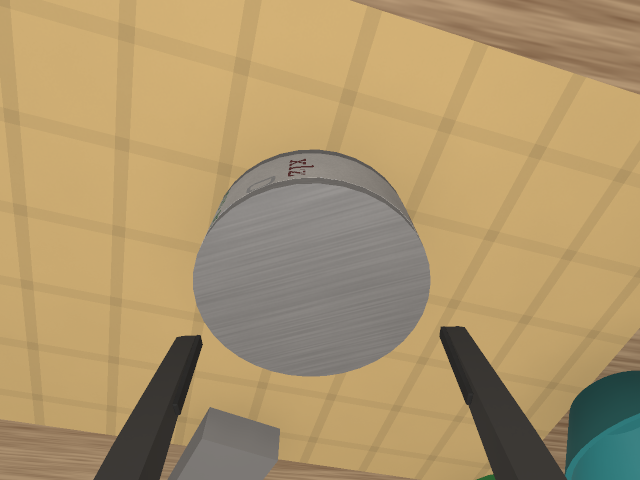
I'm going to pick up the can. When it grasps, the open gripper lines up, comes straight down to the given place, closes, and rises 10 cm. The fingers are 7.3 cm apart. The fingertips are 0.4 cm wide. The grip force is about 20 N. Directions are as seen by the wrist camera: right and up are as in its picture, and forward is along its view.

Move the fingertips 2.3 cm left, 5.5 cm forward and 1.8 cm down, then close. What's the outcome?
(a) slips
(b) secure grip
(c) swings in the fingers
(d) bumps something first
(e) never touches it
d
